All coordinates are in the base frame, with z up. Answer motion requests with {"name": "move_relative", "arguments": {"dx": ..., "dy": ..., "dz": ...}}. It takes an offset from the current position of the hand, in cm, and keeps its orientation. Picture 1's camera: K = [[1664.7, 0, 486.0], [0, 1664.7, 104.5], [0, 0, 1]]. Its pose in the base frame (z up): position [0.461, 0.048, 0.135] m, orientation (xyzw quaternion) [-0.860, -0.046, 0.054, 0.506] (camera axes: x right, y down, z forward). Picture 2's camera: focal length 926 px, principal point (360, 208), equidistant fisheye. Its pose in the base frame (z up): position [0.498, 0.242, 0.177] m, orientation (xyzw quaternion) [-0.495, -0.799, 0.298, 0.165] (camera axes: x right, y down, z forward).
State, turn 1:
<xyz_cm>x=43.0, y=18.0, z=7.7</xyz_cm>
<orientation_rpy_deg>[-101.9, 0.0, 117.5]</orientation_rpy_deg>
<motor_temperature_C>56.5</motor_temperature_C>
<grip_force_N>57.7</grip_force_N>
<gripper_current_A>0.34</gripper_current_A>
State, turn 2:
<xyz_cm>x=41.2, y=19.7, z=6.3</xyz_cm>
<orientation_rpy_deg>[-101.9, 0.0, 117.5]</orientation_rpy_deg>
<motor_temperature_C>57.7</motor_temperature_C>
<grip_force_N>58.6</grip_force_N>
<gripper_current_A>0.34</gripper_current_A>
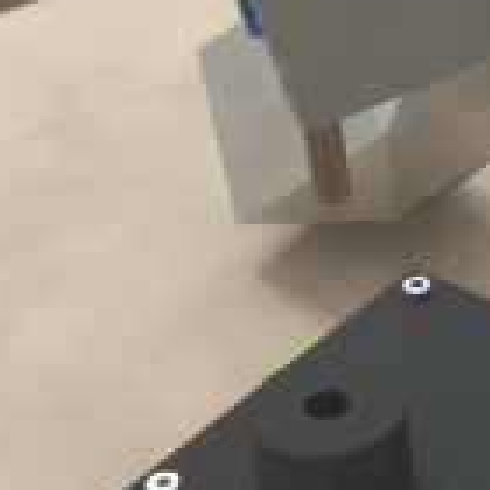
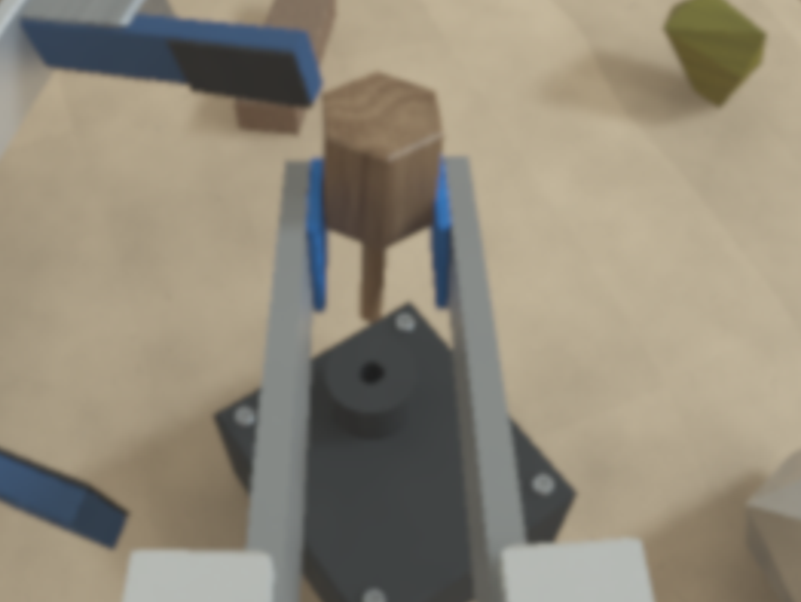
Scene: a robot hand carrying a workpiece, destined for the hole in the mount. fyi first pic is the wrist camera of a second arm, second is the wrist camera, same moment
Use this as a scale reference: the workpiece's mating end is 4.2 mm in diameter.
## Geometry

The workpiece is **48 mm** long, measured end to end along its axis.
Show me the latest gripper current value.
0.34 A
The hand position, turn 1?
x=43.0, y=18.0, z=7.7
